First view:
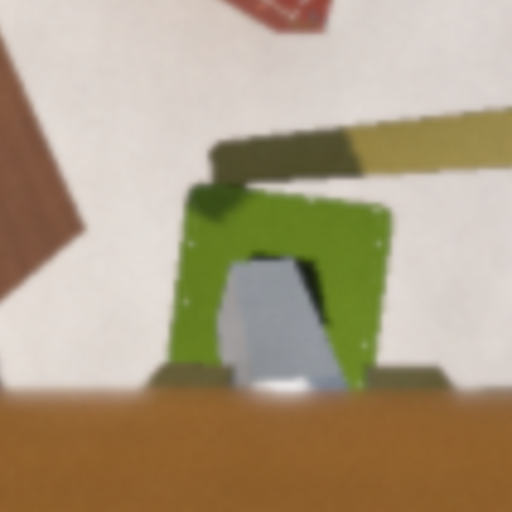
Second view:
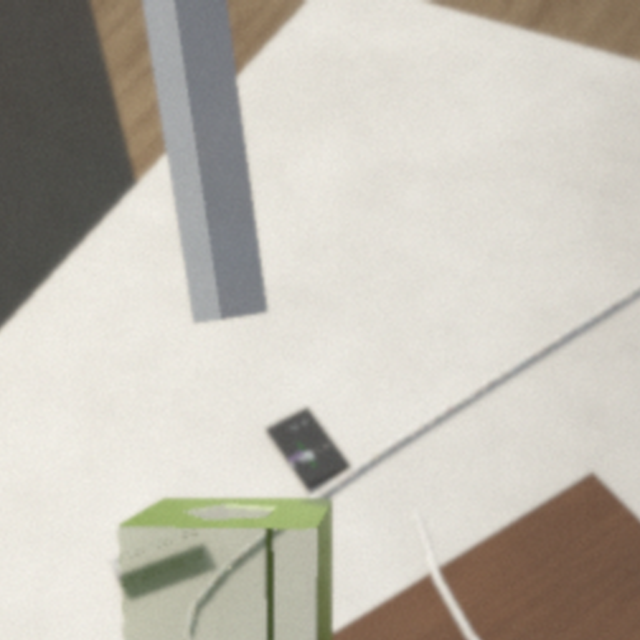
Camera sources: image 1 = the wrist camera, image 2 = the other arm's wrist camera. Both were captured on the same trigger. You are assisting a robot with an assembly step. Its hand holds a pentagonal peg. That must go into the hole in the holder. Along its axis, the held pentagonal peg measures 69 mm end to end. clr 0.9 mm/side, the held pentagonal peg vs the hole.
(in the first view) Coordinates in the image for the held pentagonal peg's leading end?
(264, 302)
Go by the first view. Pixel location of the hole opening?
(278, 299)
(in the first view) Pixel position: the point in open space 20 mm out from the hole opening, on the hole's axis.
(278, 306)
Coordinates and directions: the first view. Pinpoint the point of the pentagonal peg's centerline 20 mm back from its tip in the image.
(273, 332)
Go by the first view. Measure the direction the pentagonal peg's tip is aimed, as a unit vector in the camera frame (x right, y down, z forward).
[-0.05, -0.14, 0.99]
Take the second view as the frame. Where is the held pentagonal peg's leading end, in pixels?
(233, 317)
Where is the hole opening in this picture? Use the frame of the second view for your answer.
(231, 511)
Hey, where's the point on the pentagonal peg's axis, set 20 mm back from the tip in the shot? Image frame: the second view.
(213, 175)
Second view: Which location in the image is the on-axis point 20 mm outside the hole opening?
(228, 381)
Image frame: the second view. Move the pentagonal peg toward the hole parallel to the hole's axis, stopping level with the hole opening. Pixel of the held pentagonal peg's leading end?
(238, 509)
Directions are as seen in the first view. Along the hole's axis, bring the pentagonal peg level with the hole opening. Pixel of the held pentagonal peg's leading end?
(267, 293)
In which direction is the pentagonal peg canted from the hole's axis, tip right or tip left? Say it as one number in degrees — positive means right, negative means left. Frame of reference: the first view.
-3
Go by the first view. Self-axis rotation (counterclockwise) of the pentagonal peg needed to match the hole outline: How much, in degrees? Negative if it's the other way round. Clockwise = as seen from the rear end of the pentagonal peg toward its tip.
-11
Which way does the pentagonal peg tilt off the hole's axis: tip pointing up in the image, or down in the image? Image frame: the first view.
up
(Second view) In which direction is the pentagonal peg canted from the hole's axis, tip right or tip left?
right
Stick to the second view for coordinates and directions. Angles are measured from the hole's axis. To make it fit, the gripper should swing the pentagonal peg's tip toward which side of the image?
Left
